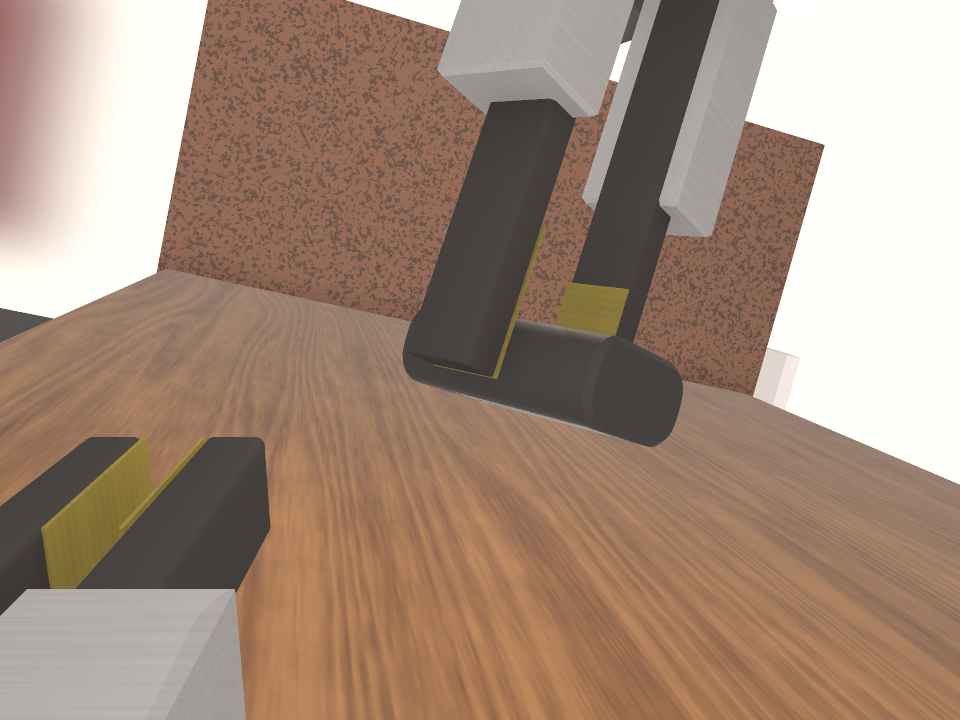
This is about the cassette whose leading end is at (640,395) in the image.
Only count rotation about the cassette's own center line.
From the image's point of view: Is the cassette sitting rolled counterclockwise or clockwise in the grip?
counterclockwise
